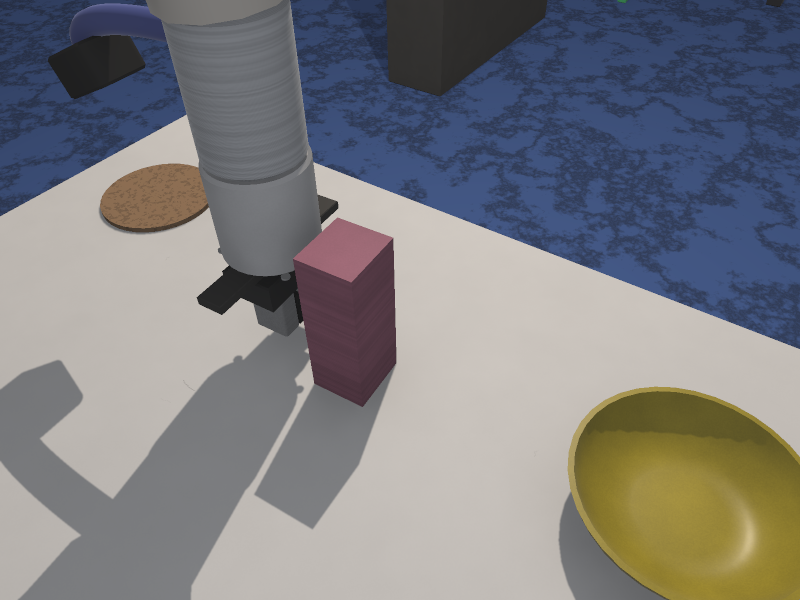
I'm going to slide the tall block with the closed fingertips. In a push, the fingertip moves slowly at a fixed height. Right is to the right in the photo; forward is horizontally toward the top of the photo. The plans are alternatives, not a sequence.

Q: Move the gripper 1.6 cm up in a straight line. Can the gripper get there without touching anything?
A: Yes

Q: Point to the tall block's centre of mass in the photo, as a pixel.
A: (350, 316)

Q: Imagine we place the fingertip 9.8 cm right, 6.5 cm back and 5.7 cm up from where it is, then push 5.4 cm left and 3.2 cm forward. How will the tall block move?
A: It starts to tip over.

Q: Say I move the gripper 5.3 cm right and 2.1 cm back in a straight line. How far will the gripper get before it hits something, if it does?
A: About 1.0 cm
